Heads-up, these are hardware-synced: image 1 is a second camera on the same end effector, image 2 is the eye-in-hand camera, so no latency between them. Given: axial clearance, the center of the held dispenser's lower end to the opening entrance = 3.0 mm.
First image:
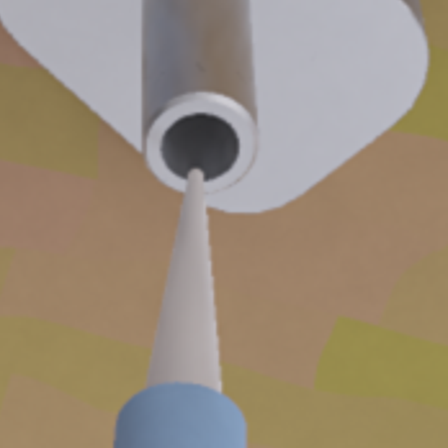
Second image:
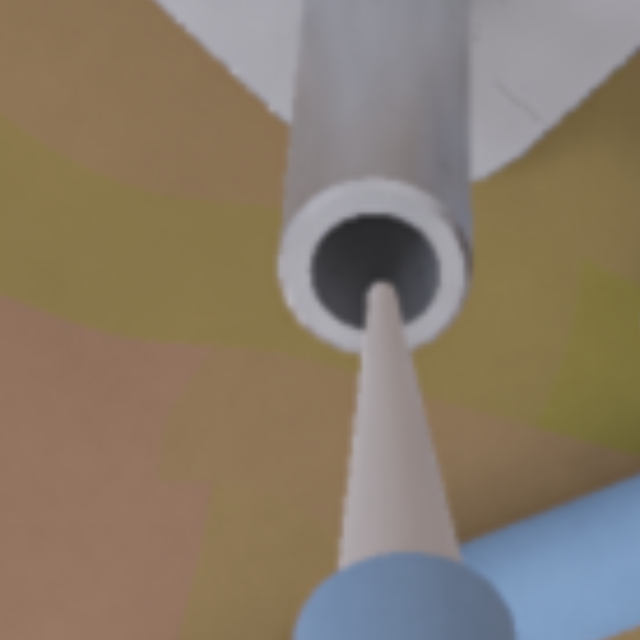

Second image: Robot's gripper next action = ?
Swing the held dispenser's back end 3° left, pivoting on its tip. Move the held dispenser 0.5 mm away from the camera. Then push it straight in.
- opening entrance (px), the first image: (200, 148)
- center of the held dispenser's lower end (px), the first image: (195, 175)
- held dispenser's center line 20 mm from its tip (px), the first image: (186, 341)
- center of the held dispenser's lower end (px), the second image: (382, 293)
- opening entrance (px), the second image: (375, 273)
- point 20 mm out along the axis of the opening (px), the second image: (366, 492)
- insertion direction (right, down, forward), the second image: [0.00, -0.69, 0.72]
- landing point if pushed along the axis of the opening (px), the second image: (383, 264)
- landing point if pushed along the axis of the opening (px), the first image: (195, 153)
